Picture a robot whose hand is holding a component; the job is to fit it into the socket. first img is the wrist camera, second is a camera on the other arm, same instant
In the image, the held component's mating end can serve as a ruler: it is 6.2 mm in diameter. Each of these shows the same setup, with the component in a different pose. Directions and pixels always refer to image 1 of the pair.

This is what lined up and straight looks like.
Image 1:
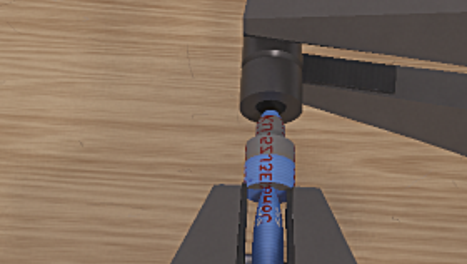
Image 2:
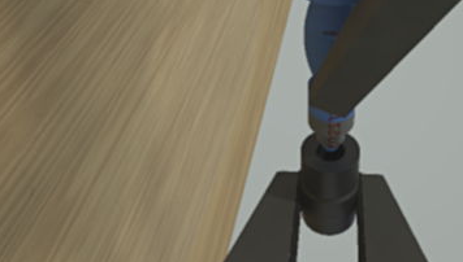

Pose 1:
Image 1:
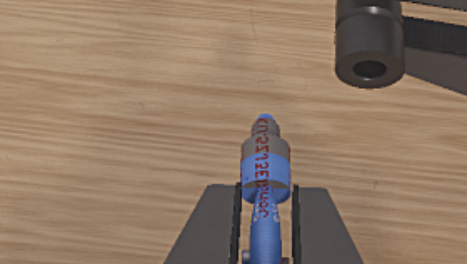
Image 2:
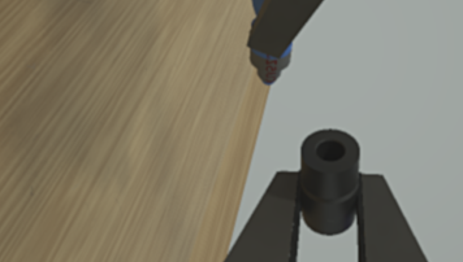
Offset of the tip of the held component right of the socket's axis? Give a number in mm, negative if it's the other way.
-20.9

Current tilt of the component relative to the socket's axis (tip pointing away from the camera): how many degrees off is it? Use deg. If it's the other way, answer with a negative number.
7

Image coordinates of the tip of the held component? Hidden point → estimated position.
(265, 117)

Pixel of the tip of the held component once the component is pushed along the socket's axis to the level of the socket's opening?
(266, 106)

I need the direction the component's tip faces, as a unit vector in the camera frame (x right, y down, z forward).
[0.02, -0.71, 0.71]

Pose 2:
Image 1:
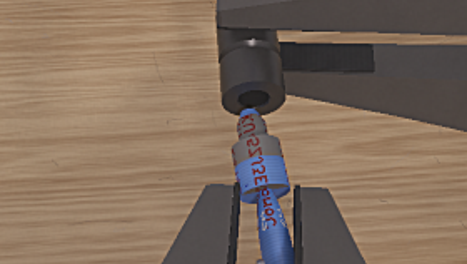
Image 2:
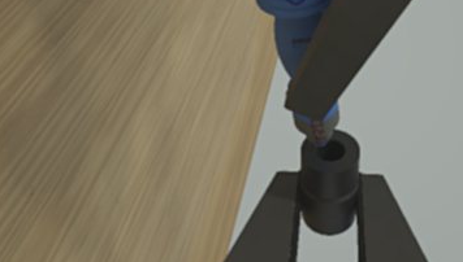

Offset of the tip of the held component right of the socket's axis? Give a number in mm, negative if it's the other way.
-1.4

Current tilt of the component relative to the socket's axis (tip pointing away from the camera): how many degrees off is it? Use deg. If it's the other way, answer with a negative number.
-6

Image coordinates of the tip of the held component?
(248, 111)

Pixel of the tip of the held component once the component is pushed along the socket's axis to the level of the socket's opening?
(247, 106)

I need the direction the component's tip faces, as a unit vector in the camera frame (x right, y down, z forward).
[-0.18, -0.81, 0.56]
